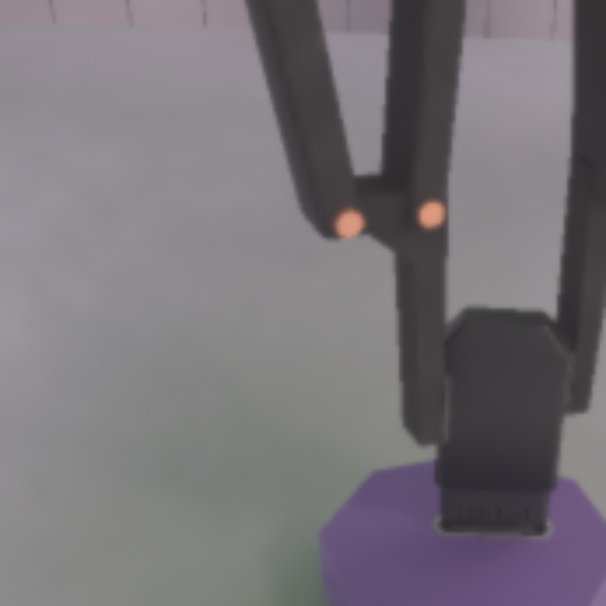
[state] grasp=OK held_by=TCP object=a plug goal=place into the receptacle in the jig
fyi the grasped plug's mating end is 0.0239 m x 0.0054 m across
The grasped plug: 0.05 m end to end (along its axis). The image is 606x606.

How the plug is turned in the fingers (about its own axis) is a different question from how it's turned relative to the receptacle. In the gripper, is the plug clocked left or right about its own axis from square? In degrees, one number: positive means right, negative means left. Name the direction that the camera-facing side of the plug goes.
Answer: -26
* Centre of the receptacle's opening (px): (493, 525)
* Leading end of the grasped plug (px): (493, 515)
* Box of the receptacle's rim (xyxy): [438, 516, 547, 535]
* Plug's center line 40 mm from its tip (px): (503, 359)
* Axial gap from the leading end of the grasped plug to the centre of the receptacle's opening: 3.0 mm
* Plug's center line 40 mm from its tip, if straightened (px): (503, 359)
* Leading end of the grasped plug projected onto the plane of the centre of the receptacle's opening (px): (493, 525)
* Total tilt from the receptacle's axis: 0 degrees
